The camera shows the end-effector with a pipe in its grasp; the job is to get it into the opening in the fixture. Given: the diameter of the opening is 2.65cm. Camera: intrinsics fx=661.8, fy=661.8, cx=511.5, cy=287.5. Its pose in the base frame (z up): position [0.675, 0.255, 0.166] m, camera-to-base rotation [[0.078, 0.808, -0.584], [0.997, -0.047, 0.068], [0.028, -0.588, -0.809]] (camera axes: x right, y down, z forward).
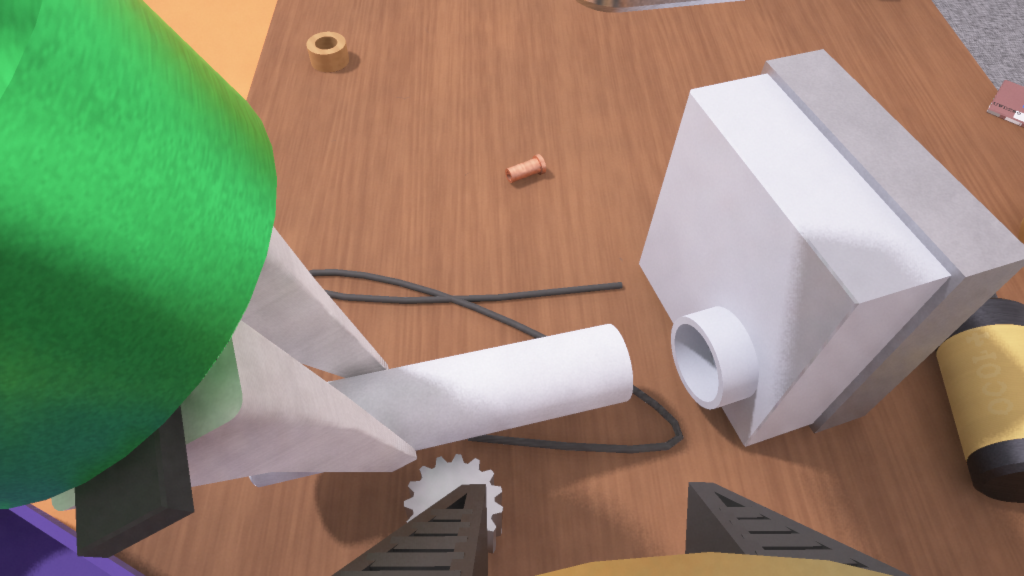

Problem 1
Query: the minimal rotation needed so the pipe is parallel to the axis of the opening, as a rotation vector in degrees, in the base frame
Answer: [2, 1, 4]
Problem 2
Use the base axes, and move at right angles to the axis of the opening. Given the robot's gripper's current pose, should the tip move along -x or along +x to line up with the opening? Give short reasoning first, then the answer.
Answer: Move toward the bottom of the picture ≈ 7.5 mm, along [0.88, 0.23, -0.41]
Move to the far side ≈ 0.0 mm, along [-0.40, -0.10, -0.91]
x: 7.5 × 0.88 + 0.0 × -0.4 = 6.6 mm
Final answer: +x
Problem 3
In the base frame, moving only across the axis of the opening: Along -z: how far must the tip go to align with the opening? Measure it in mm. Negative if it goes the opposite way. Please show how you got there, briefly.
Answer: Move toward the bottom of the picture ≈ 7.5 mm, along [0.88, 0.23, -0.41]
Move to the far side ≈ 0.0 mm, along [-0.40, -0.10, -0.91]
z: 7.5 × -0.41 + 0.0 × -0.91 = -3.1 mm
Final answer: 3.1
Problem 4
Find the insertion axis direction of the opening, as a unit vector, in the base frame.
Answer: [-0.25, 0.97, 0.00]
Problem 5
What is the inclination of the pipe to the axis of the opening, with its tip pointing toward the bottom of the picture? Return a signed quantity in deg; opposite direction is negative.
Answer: 4
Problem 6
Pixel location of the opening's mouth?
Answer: (695, 362)
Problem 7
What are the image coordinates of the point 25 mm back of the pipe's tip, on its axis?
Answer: (542, 378)
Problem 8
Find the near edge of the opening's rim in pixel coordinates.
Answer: (713, 357)
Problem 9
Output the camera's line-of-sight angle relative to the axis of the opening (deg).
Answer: 65
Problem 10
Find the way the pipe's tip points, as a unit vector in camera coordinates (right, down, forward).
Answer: [0.96, -0.18, 0.21]
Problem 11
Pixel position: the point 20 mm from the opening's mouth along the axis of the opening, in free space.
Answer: (640, 379)
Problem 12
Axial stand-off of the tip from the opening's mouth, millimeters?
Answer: 25.9 mm
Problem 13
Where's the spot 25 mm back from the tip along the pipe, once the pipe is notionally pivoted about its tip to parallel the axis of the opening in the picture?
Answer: (544, 384)
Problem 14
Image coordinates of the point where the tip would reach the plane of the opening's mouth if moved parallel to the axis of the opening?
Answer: (687, 341)
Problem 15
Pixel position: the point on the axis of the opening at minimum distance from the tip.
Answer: (623, 384)
